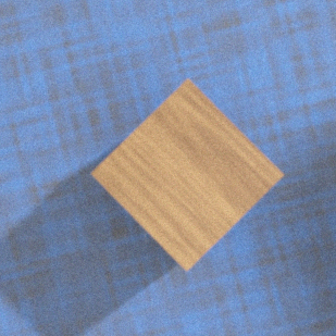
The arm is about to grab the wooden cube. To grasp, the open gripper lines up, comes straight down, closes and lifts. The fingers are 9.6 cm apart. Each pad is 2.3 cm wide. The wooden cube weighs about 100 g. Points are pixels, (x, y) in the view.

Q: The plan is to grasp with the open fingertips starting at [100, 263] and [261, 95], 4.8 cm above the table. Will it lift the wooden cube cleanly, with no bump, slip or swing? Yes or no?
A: Yes
